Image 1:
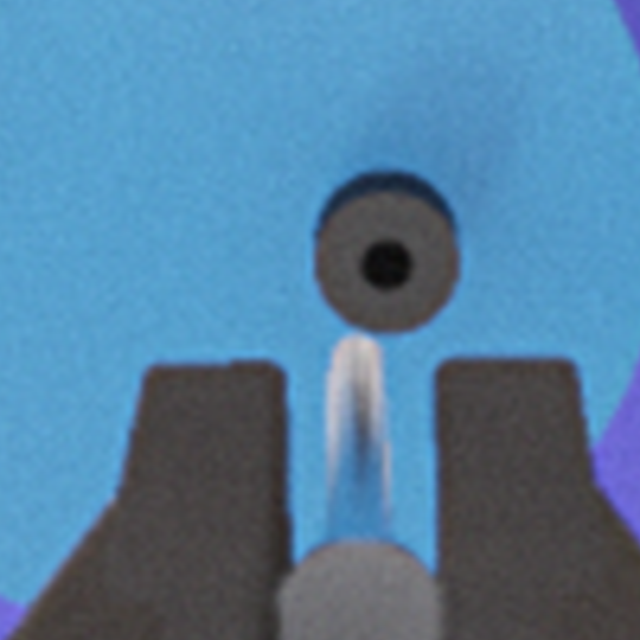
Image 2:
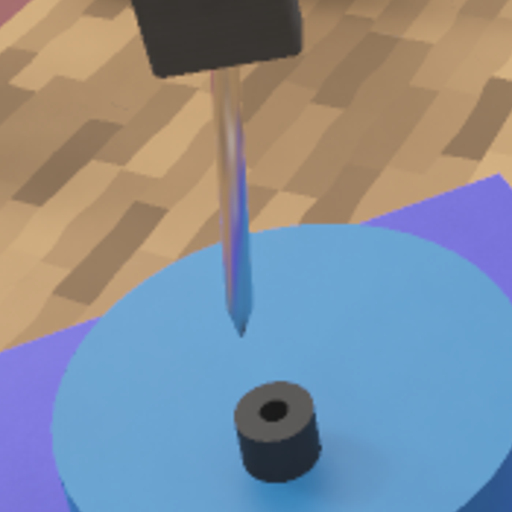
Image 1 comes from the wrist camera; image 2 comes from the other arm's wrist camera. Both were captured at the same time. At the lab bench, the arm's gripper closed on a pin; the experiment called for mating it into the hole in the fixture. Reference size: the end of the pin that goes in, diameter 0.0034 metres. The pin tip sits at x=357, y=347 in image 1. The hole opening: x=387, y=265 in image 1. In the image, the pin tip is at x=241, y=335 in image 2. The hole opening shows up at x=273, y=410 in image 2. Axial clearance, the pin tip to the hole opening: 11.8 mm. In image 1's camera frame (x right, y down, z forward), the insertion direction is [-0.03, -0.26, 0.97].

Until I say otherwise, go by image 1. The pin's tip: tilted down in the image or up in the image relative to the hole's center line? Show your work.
Tip at x=357, y=347
50 mm back along its center line: x=359, y=534
If it were straight, that would be at x=352, y=628
The difference has a component of 92.1 px up in the image
At about 18.92 px/mm, that's 92.1 / 18.92 = 4.9 mm
Its tail end leans asin(4.9 / 50) = 6° that way, so its tip points down in the image
Final answer: Down

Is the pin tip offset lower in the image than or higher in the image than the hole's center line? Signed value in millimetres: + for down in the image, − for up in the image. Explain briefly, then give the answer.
Tip at x=357, y=347, hole at x=387, y=265
Gap along the axis ≈ 11.8 mm
Pushed straight in, it lands at x=358, y=301
Its miss has a component of 35.6 px down in the image
Scale that way ≈ 13.76 px/mm
Offset = 35.6 / 13.76 = 2.6 mm
Final answer: 2.6

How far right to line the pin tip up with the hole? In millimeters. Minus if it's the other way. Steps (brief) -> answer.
Tip at x=357, y=347, hole at x=387, y=265
Gap along the axis ≈ 11.8 mm
Pushed straight in, it lands at x=358, y=301
Its miss has a component of 28.8 px left
Scale that way ≈ 14.24 px/mm
Offset = 28.8 / 14.24 = 2.0 mm
Final answer: 2.0

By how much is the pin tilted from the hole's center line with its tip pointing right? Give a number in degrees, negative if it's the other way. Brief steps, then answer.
Tip at x=357, y=347
50 mm back along its center line: x=359, y=534
If it were straight, that would be at x=352, y=628
The difference has a component of 7.2 px right
At about 20.14 px/mm, that's 7.2 / 20.14 = 0.4 mm
Its tail end leans asin(0.4 / 50) = 0° that way
Final answer: 0
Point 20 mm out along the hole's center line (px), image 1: x=388, y=344
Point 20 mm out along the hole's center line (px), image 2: x=252, y=296
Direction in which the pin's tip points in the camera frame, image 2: [-0.03, 0.85, 0.52]
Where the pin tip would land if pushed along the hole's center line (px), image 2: x=254, y=401

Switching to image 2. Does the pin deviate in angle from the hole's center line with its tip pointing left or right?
Left

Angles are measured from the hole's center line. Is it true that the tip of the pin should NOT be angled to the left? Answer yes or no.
yes

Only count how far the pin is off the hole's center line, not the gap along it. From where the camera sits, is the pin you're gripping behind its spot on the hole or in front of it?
Behind

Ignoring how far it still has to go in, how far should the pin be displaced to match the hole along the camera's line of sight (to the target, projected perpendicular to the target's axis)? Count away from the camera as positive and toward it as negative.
-2.4 mm
